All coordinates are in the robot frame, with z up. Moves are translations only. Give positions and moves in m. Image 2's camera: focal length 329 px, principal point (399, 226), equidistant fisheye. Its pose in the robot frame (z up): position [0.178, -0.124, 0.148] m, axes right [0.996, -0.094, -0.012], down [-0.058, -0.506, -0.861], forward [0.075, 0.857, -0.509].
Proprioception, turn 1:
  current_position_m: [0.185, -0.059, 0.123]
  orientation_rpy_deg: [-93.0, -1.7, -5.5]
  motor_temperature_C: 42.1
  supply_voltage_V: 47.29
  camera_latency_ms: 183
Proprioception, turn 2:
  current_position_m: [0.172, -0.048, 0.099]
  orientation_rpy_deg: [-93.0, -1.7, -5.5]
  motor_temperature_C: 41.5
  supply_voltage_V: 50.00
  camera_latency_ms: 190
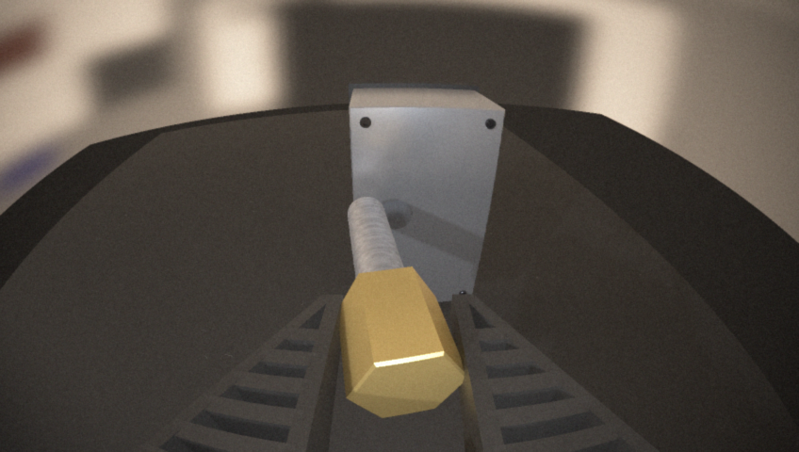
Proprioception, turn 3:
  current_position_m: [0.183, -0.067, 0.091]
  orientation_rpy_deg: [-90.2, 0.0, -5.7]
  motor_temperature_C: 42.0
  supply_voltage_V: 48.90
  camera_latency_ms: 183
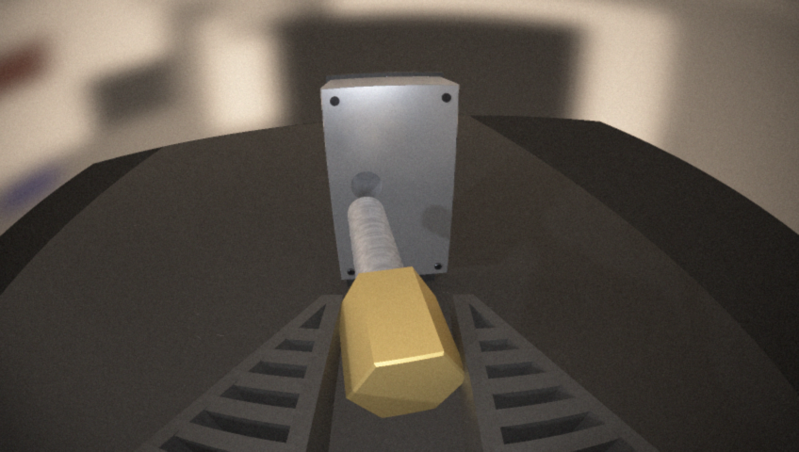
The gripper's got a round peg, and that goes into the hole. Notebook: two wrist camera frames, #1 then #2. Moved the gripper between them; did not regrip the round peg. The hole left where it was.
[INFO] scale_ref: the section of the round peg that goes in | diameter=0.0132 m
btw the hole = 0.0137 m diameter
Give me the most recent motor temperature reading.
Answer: 42.0 C

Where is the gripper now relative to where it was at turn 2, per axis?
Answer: [0.011, -0.019, -0.008]
